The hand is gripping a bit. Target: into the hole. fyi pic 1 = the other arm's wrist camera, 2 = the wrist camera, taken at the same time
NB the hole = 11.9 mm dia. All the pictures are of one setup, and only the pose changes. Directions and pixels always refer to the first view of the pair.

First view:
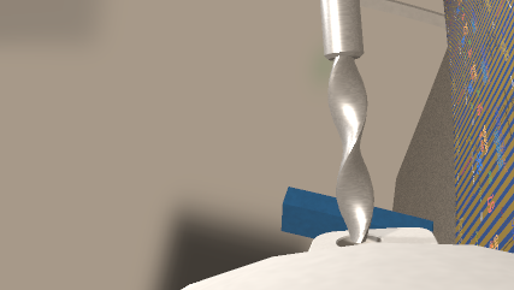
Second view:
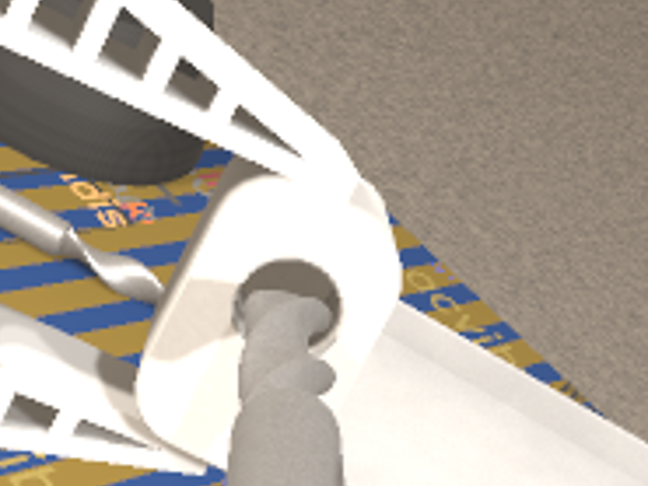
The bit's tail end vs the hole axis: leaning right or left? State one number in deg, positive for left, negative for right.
0
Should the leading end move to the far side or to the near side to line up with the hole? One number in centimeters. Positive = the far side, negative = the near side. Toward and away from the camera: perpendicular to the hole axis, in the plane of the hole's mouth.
0.01
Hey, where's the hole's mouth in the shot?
[359, 240]
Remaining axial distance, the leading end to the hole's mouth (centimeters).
0.09 cm

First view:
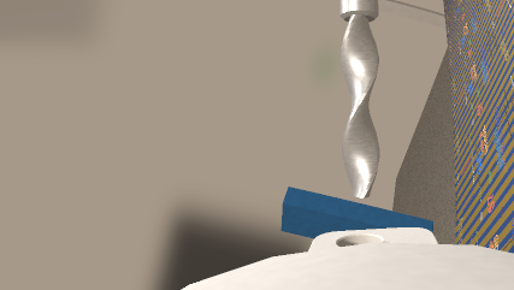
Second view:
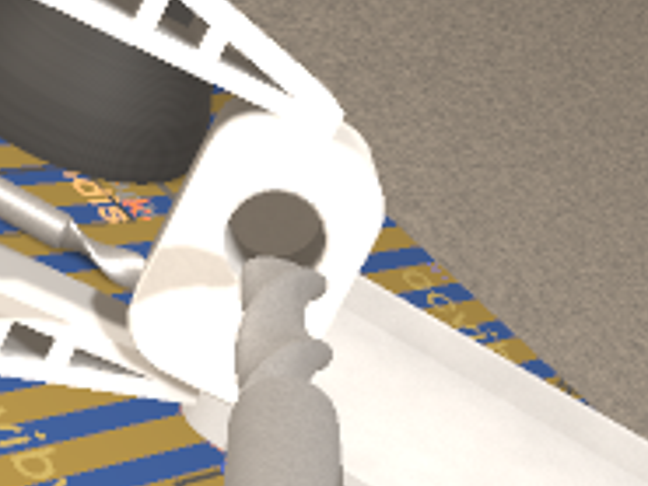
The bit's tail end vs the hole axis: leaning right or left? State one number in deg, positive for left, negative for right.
-3
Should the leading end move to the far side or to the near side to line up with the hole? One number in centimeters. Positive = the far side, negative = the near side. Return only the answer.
-0.18
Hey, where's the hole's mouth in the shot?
[359, 240]
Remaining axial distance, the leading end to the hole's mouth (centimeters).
1.18 cm
